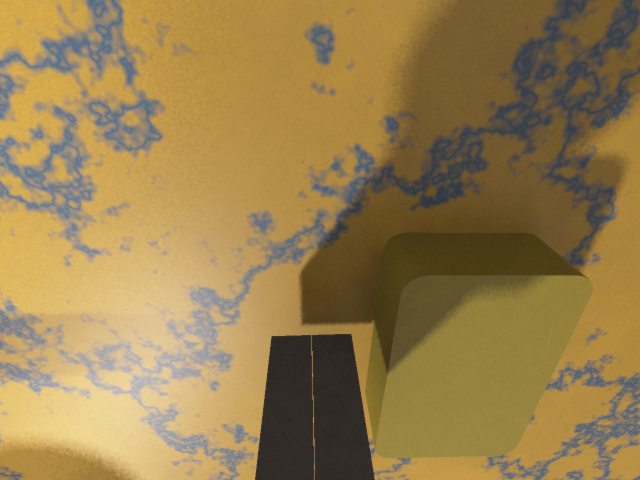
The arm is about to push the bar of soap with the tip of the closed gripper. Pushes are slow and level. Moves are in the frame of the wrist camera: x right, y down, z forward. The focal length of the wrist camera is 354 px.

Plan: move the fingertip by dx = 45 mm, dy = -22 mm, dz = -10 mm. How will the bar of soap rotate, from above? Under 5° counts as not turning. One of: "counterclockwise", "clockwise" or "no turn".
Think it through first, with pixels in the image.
The push goes from (312, 357) to (456, 297).
In the image, it goes mostly right.
The center of mass is at (454, 353).
The push's line passes above the center of mass.
Pushing right, above the center of mass, turns it clockwise.
Answer: clockwise
